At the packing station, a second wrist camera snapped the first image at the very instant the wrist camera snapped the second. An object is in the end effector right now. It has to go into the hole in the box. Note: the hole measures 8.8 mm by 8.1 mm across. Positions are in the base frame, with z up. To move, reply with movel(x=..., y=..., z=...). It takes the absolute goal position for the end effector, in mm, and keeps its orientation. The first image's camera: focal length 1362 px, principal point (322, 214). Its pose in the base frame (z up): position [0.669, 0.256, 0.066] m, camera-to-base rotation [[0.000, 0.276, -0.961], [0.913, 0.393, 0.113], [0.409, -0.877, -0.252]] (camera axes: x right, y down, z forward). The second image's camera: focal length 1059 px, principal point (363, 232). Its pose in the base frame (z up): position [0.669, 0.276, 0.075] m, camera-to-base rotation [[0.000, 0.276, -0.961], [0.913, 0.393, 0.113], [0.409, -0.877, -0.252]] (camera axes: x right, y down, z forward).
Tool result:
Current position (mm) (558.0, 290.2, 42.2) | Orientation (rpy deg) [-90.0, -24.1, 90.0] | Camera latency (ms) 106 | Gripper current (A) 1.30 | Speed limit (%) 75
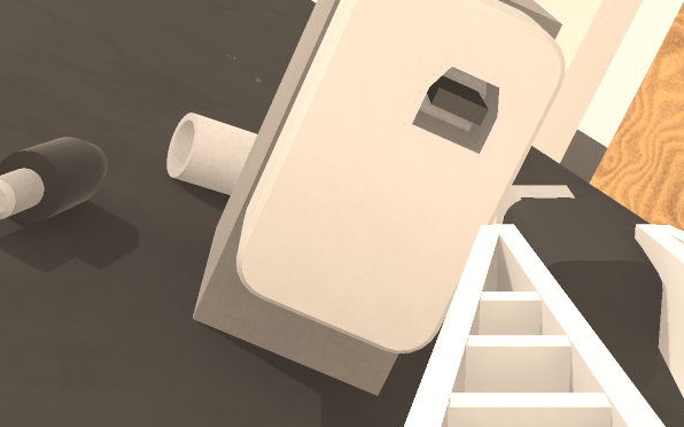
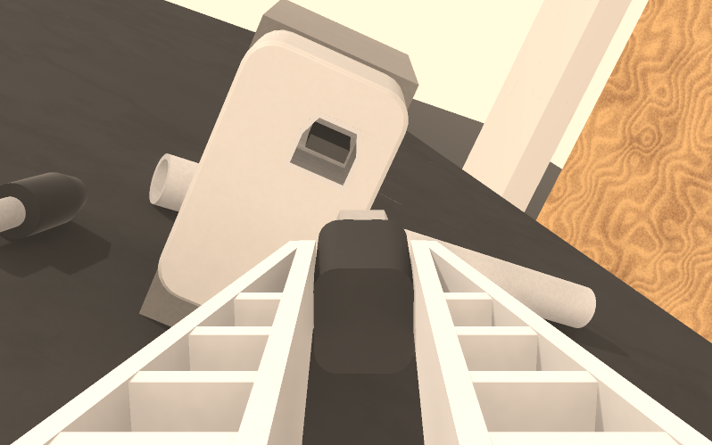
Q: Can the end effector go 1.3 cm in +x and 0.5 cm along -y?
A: movel(x=571.0, y=285.2, z=42.2)

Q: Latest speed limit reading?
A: 75%
